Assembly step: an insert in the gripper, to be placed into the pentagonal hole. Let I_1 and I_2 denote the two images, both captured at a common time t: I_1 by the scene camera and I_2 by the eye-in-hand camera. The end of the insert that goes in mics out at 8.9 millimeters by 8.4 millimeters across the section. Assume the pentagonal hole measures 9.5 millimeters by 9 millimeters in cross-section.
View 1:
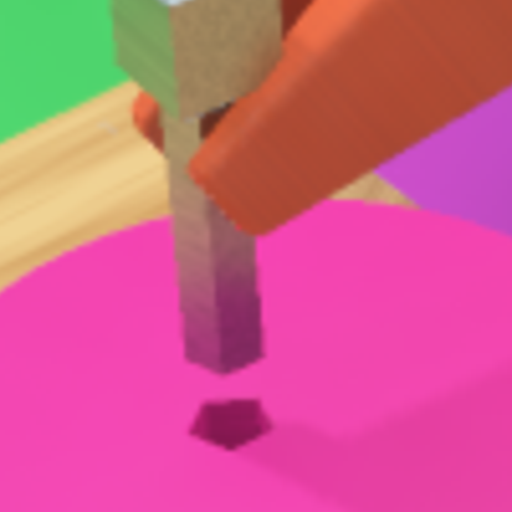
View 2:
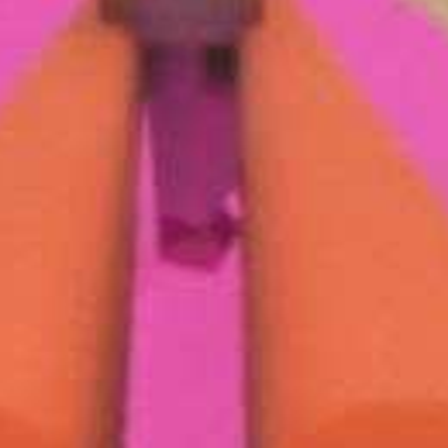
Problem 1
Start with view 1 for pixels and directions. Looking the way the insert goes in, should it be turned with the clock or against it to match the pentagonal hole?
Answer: Against it

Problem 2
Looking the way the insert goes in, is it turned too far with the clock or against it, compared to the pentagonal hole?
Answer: With it

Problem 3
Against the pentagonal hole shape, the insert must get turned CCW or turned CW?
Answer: CCW
